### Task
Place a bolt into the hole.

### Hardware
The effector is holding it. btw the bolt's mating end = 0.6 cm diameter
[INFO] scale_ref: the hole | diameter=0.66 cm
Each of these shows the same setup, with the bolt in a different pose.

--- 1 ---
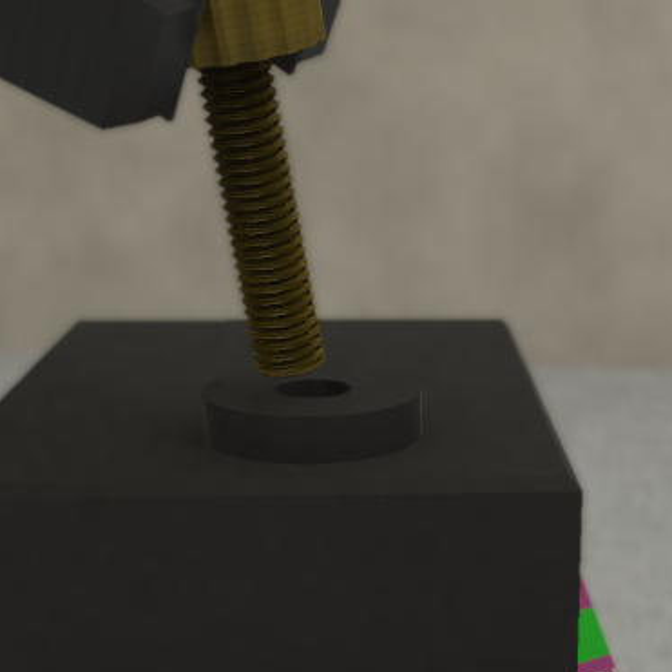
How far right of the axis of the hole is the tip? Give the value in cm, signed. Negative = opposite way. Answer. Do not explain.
-0.18
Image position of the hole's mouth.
[312, 388]
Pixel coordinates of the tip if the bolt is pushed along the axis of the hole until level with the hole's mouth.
[291, 398]

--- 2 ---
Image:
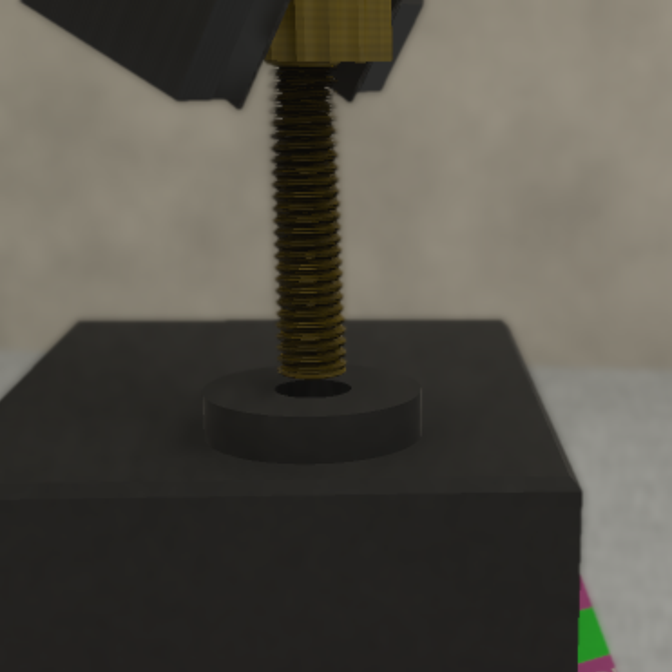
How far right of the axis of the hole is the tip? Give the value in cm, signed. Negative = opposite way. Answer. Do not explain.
0.00
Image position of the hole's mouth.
[312, 388]
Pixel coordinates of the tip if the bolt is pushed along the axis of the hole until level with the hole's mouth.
[312, 388]
